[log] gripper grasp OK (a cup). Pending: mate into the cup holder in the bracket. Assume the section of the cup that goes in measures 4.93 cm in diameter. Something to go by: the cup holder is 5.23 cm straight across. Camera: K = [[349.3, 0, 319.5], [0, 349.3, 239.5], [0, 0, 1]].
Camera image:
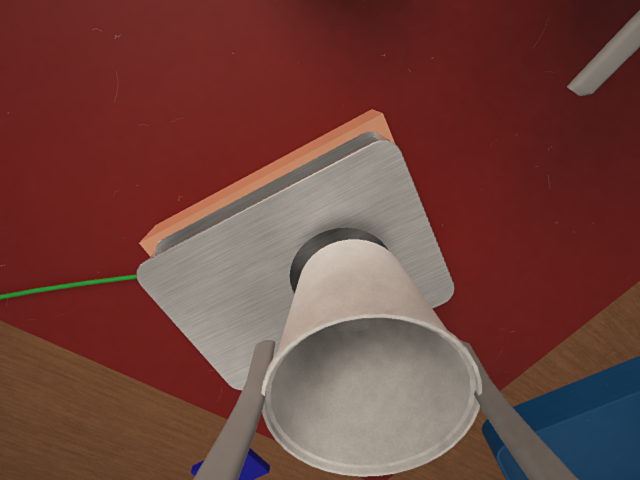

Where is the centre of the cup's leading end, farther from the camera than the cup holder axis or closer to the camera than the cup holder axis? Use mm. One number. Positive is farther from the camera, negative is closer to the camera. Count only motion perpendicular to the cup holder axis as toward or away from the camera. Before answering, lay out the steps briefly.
Leading end at (352, 288), cup holder at (342, 276)
Gap along the axis ≈ 14.2 mm
Pushed straight in, it lands at (347, 273)
Its miss has a component of 1.6 px closer to the camera
Scale that way ≈ 1.72 px/mm
Offset = 1.6 / 1.72 = 0.9 mm
Final answer: -0.9
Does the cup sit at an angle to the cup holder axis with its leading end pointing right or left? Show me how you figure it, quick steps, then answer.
Leading end at (352, 288)
50 mm back along its center line: (364, 368)
If it were straight, that would be at (375, 371)
The difference has a component of 9.6 px left
At about 3.04 px/mm, that's 9.6 / 3.04 = 3.2 mm
Its tail end leans asin(3.2 / 50) = 4° that way, so its leading end points right
Final answer: right
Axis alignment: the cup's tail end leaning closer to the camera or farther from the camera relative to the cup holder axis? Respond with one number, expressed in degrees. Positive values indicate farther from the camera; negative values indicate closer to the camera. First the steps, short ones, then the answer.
Leading end at (352, 288)
50 mm back along its center line: (364, 368)
If it were straight, that would be at (375, 371)
The difference has a component of 4.7 px closer to the camera
At about 2.24 px/mm, that's 4.7 / 2.24 = 2.1 mm
Its tail end leans asin(2.1 / 50) = 2° that way, so its leading end points farther from the camera
Final answer: -2
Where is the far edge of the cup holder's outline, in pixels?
(353, 316)
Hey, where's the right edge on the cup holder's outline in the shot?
(393, 262)
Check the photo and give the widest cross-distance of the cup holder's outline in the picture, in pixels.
105 px
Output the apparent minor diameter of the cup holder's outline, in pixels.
89 px
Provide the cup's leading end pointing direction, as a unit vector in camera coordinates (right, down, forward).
[0.00, -0.40, 0.92]
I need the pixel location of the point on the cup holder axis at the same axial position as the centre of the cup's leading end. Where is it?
(346, 291)
